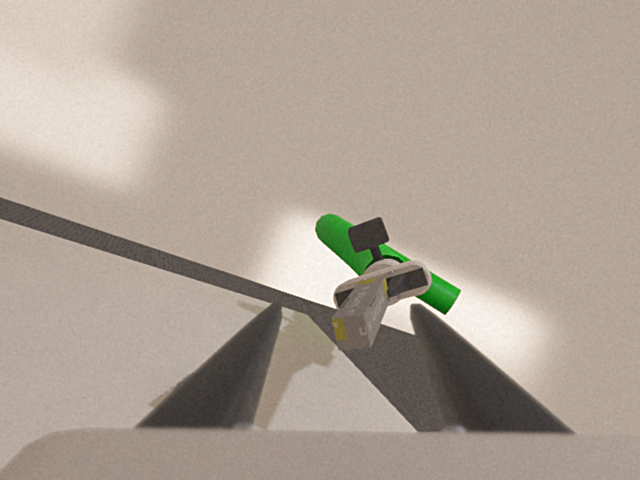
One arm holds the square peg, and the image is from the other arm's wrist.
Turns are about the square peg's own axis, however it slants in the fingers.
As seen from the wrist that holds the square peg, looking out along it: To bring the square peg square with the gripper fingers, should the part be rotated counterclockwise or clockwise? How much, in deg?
Clockwise, 7 degrees
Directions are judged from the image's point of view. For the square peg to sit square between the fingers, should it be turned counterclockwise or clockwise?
Counterclockwise
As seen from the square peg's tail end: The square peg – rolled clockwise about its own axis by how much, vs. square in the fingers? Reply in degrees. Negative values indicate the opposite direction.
-7
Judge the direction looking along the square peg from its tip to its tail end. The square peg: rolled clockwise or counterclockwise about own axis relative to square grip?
Clockwise
